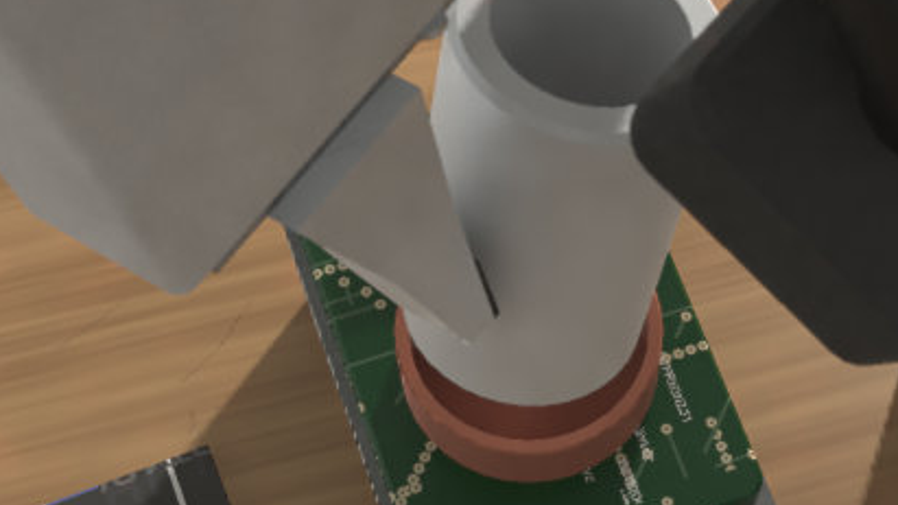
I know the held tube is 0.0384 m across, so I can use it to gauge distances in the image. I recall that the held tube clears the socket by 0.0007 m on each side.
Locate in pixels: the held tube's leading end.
(523, 303)
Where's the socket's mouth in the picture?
(529, 327)
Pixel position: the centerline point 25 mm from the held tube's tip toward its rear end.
(547, 208)
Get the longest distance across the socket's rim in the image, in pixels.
239
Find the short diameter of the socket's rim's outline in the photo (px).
218
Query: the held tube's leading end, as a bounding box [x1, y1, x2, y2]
[402, 209, 640, 404]
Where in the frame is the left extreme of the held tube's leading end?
(402, 296)
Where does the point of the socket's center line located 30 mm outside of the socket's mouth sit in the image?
(527, 251)
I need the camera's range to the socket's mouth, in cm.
31.6 cm
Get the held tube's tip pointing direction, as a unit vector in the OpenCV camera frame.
[-0.24, 0.56, 0.79]
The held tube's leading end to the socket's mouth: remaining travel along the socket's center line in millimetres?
13 mm
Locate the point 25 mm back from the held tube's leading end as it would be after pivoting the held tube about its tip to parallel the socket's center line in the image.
(520, 236)
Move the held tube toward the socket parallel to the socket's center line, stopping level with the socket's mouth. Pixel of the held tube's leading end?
(524, 335)
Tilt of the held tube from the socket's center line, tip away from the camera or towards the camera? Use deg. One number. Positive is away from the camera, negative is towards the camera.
-11
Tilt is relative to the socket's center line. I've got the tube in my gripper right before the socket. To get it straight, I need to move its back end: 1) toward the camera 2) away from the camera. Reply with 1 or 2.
1
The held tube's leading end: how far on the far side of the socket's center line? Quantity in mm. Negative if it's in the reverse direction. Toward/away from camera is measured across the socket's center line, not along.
-1
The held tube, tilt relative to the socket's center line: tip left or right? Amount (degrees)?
9 degrees left
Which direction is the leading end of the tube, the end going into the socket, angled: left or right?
left
